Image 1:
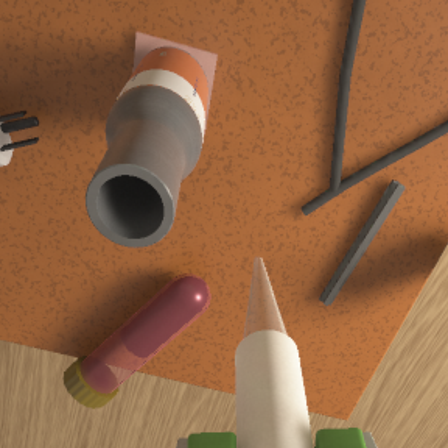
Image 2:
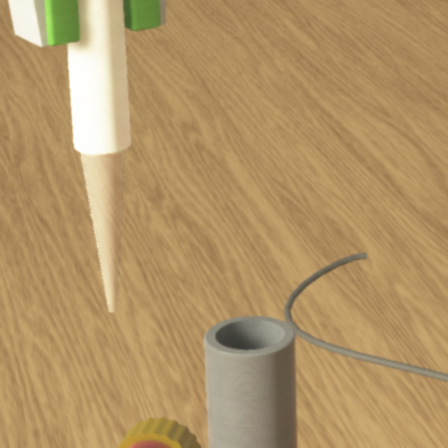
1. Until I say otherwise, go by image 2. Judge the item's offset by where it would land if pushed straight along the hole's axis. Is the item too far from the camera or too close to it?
Too close to the camera, by 10 mm.
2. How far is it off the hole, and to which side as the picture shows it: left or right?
36 mm to the left
